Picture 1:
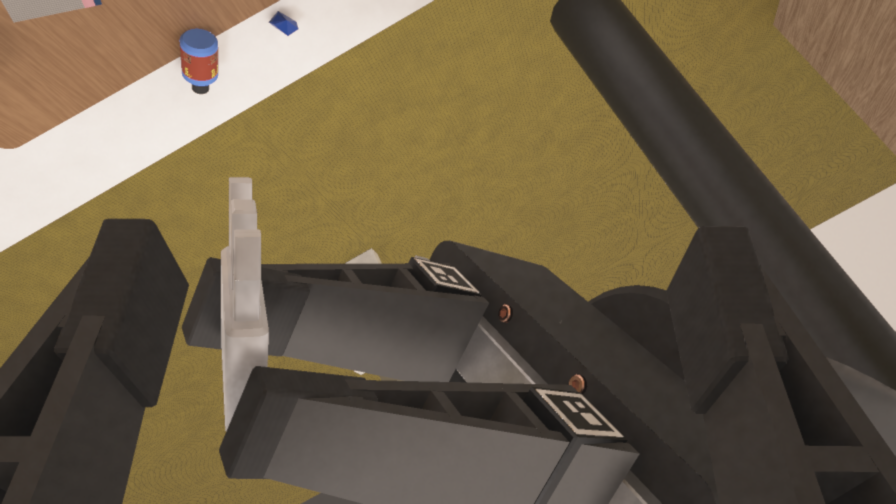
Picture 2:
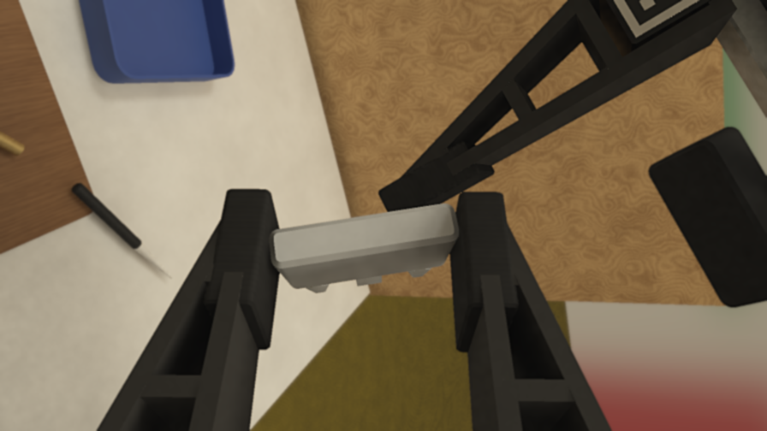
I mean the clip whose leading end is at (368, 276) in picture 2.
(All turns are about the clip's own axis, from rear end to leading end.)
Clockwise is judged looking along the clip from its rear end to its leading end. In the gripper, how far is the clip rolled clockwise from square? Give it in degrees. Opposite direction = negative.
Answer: -10
